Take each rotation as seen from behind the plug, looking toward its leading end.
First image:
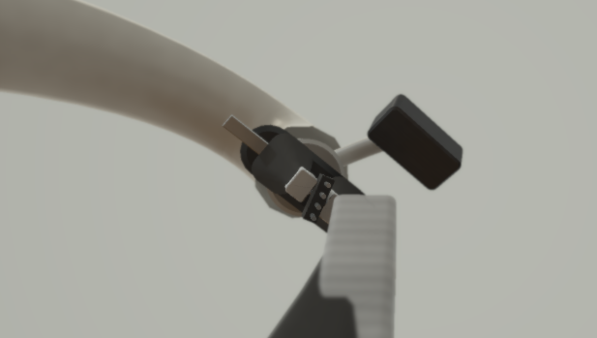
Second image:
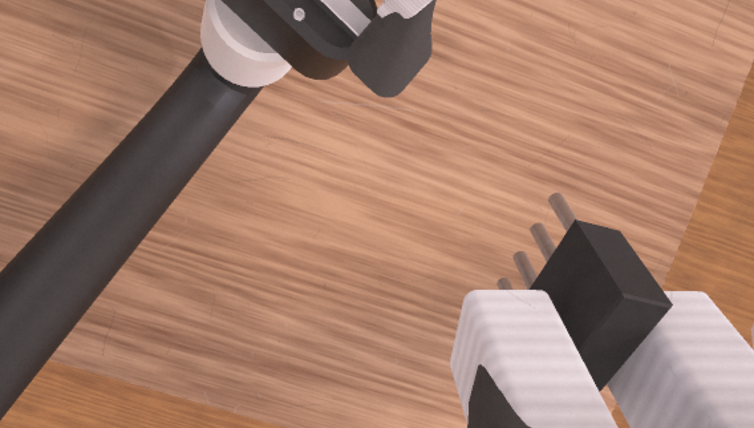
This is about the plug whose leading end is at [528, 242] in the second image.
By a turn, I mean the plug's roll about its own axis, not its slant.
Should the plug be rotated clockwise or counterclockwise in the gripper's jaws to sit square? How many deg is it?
Counterclockwise, 15°
